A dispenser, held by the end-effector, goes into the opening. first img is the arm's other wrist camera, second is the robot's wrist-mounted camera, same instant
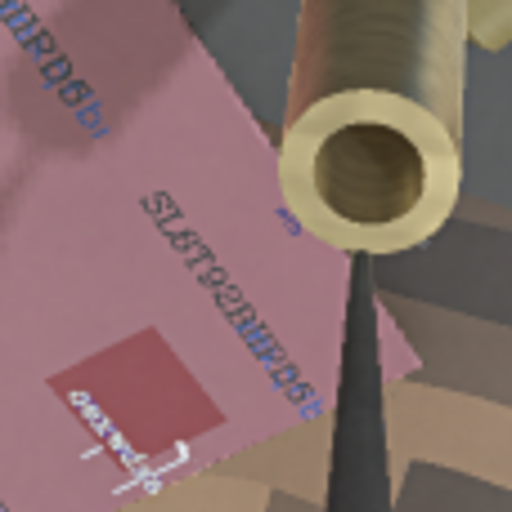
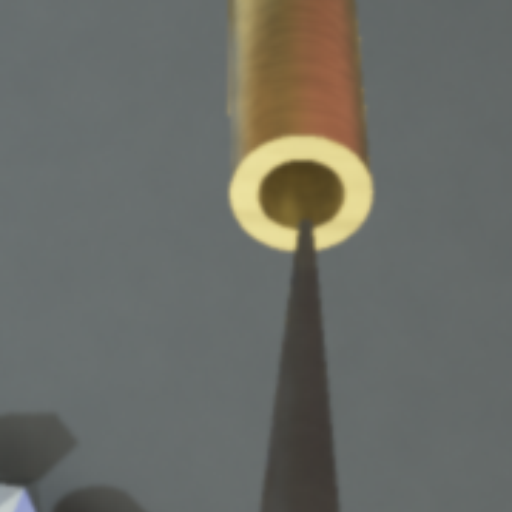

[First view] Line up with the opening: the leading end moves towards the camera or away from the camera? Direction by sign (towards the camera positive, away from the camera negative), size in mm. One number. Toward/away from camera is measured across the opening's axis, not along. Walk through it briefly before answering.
The first view: leading end at (361, 257), opening at (369, 174)
The second view: leading end at (305, 226), opening at (301, 195)
Let g be the gap along the axis, d the offset away from the first view's camera, and s the offset to the right in the first view
s ≈ 0.0 mm
In the first view it looks 6.2 mm out along the axis: 0.52 g + 0.86 d = 6.2
In the second view it looks 3.0 mm out along the axis: 0.62 g - 0.78 d - 0.09 s = 3.0
Solving: g = 7.9 mm, d = 2.4 mm
=> 2.4

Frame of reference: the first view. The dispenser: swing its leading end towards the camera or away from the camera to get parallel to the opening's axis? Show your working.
Leading end at (361, 257)
20 mm back along its center line: (359, 440)
If it were straight, that would be at (346, 414)
The difference has a component of 25.8 px away from the camera
At about 11.14 px/mm, that's 25.8 / 11.14 = 2.3 mm
Its tail end leans asin(2.3 / 20) = 7° that way, so its leading end points towards the camera
=> Away

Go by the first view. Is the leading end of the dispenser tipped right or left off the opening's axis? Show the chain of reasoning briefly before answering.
Leading end at (361, 257)
20 mm back along its center line: (359, 440)
If it were straight, that would be at (346, 414)
The difference has a component of 15.0 px right
At about 13.73 px/mm, that's 15.0 / 13.73 = 1.1 mm
Its tail end leans asin(1.1 / 20) = 3° that way, so its leading end points left
=> Left
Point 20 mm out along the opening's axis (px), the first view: (355, 321)
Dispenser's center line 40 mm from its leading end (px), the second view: (300, 493)
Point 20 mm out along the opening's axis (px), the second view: (308, 330)
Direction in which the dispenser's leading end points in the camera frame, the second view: [-0.01, -0.74, 0.67]
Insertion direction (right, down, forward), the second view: [-0.05, -0.81, 0.58]
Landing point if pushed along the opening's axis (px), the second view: (303, 175)
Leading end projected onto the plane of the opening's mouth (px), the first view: (366, 202)
